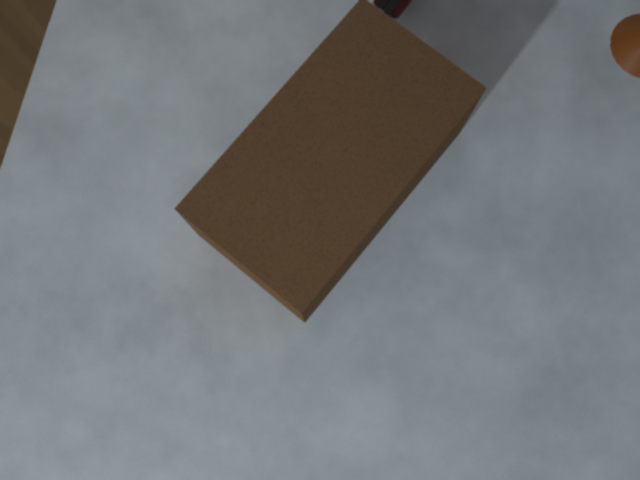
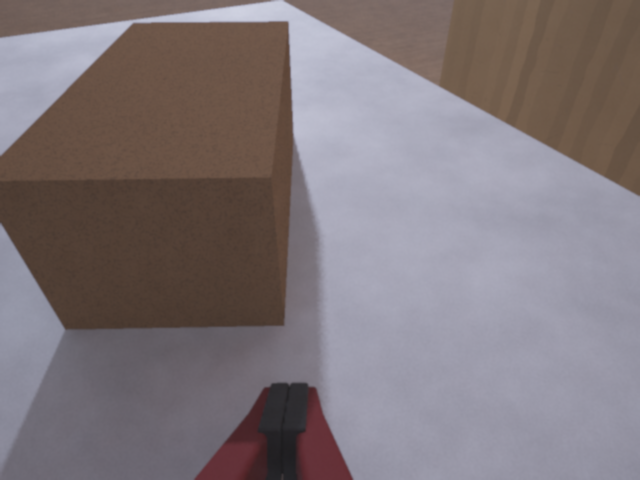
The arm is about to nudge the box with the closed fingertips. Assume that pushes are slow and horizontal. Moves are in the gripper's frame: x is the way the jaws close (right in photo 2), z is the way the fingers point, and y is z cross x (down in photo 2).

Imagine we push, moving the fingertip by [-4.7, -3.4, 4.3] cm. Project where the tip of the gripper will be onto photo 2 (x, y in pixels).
[185, 284]

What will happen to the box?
It slides, and turns clockwise by about 5° (seen from above).
